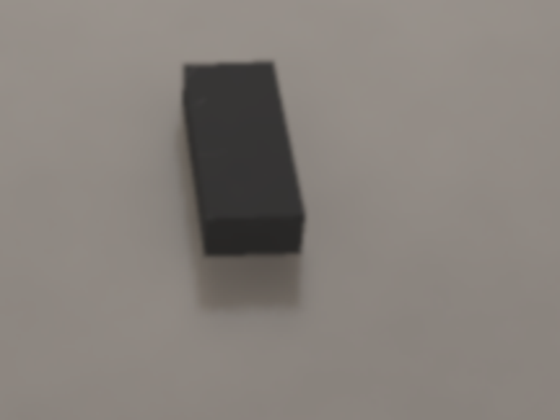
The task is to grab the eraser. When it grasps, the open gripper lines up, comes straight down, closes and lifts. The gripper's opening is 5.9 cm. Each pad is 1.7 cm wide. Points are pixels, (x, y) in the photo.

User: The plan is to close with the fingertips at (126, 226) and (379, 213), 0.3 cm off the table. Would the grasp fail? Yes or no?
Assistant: No
